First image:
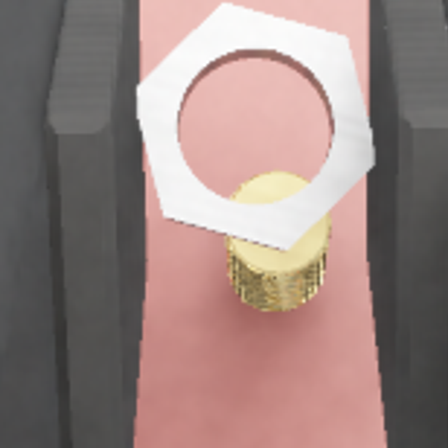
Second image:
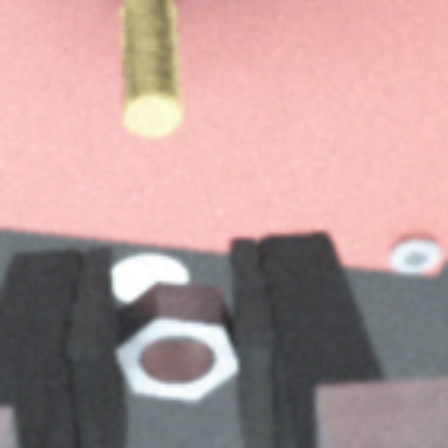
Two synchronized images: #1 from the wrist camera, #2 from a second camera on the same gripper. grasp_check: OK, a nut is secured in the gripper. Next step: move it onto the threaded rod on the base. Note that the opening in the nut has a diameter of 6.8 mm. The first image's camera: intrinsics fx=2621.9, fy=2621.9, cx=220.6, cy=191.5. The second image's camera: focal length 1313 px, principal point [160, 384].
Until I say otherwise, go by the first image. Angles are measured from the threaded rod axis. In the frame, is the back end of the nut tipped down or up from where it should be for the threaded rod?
down
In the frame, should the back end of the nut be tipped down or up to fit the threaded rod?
up
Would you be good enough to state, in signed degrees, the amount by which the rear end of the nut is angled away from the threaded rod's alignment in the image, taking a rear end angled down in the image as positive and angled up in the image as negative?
+8°
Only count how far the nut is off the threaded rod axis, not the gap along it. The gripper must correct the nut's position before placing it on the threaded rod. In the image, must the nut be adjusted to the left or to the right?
To the right
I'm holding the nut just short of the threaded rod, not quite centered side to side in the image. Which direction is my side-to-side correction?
Rightward.
